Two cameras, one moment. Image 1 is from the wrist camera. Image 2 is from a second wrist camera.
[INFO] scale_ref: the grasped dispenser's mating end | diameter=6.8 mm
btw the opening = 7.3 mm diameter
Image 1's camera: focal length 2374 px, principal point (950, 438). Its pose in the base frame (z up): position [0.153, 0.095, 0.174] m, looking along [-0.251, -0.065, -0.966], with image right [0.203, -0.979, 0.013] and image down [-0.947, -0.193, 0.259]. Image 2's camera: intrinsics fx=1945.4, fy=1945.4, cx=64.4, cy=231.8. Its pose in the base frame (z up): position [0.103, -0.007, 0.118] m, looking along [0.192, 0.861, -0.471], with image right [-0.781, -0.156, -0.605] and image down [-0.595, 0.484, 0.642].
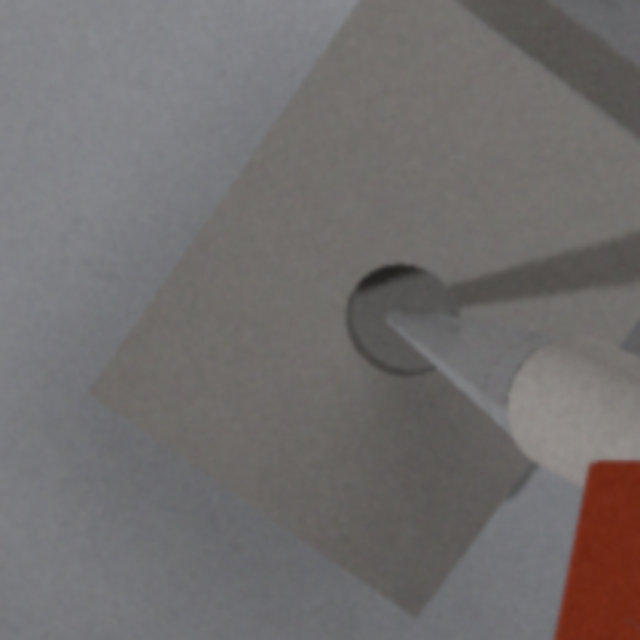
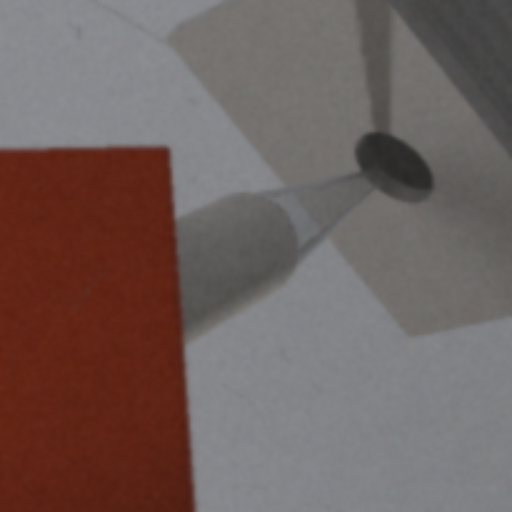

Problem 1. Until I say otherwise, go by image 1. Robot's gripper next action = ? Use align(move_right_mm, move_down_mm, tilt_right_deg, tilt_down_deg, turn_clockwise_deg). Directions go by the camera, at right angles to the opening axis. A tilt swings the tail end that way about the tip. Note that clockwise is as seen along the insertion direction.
align(0.0, 0.6, -34, -1, 0)
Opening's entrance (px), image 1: (403, 320)
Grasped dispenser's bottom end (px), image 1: (397, 316)
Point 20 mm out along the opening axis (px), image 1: (327, 396)
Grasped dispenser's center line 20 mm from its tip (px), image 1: (533, 384)
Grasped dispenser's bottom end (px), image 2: (376, 177)
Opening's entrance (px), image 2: (393, 168)
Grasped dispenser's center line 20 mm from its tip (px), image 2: (275, 230)
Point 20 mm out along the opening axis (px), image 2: (253, 335)
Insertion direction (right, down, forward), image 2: [0.61, -0.64, 0.47]
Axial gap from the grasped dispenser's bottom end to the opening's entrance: 1.6 mm
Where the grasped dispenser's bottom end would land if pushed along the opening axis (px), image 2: (387, 164)
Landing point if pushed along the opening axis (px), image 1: (402, 310)

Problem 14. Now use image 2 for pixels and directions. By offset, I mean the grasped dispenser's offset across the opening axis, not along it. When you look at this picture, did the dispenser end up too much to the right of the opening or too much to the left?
left

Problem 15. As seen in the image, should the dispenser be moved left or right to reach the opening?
Right
